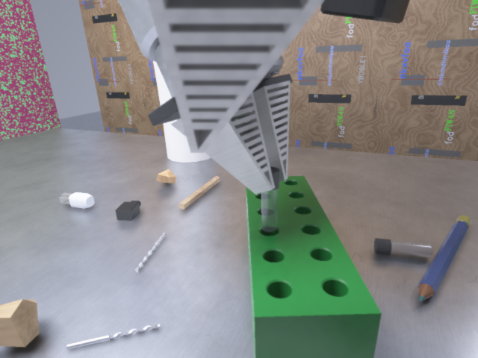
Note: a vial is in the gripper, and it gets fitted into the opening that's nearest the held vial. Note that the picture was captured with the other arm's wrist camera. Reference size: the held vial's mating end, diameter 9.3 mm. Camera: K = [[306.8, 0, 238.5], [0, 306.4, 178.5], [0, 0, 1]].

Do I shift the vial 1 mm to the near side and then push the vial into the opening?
No. That move goes the wrong way. Move the vial 1 mm to the far side. Then push it straight in.
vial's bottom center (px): (269, 228)
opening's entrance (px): (269, 230)
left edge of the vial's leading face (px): (262, 228)
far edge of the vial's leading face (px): (269, 225)
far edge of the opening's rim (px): (269, 225)
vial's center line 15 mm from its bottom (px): (269, 206)
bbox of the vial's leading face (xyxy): [262, 225, 276, 231]
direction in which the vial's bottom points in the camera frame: [0.03, 0.93, 0.36]
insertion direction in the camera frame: [0.04, 0.93, 0.36]
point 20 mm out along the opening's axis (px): (269, 201)
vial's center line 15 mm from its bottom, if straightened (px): (269, 206)
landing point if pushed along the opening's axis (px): (269, 231)
